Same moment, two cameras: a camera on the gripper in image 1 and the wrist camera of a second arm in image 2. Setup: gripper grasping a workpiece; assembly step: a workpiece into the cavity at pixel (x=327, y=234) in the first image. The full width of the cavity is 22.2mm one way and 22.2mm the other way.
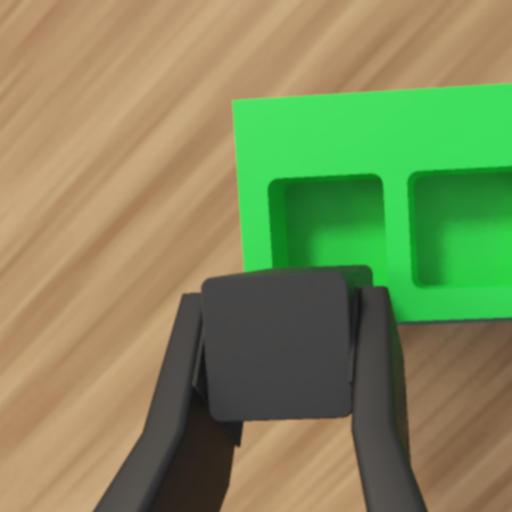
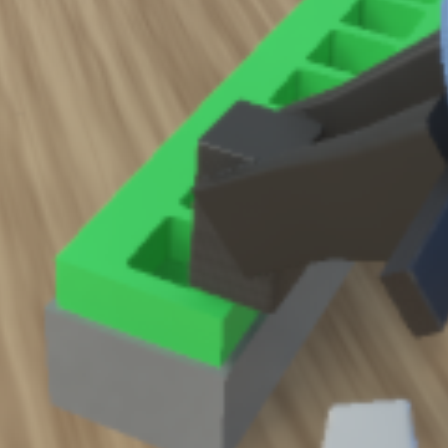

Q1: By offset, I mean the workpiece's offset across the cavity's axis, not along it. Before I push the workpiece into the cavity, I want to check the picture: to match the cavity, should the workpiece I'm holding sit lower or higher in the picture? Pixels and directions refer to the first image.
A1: higher
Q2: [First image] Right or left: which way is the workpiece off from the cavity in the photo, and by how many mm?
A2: Left, 1.4 mm
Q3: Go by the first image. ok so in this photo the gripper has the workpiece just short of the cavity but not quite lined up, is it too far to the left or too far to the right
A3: too far to the left
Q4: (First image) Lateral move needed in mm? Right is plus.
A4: 1.4 mm
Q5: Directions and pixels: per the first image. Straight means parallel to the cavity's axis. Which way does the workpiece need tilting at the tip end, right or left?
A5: Right
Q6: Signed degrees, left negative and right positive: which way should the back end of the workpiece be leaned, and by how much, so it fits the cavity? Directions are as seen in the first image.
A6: -3°
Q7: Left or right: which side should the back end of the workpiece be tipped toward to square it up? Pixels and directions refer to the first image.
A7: Left
